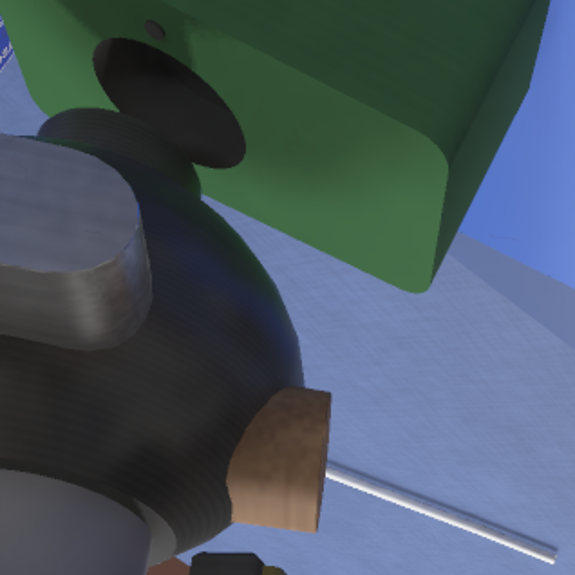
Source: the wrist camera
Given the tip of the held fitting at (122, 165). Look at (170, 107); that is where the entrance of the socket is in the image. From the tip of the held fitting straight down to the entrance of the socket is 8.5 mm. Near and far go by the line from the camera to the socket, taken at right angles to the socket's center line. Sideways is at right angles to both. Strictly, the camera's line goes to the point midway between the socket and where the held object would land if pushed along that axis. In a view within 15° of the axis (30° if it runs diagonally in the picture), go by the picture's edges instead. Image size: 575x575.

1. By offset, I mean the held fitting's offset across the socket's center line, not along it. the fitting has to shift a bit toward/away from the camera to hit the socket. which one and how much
toward, 1.5 mm
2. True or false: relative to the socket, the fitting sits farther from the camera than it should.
True
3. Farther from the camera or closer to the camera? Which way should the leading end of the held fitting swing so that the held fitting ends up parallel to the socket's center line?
closer
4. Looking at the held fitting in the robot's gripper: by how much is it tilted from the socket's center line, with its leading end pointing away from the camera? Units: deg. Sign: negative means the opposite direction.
13.0
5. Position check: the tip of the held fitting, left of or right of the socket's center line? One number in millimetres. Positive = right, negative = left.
-0.9
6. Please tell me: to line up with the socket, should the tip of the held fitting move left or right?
right
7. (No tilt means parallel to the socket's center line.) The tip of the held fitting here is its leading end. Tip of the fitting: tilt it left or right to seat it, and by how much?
Right by 13.2°
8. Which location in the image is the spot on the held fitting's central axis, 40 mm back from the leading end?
(45, 495)
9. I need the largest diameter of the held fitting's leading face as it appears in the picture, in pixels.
167 px
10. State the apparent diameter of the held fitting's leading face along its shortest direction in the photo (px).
92 px
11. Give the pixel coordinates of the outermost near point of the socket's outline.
(194, 71)
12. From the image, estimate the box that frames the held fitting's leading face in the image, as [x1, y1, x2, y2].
[42, 107, 198, 216]
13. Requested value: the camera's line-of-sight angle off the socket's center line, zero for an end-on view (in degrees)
59.2°
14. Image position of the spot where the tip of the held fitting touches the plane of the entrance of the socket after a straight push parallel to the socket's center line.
(159, 107)
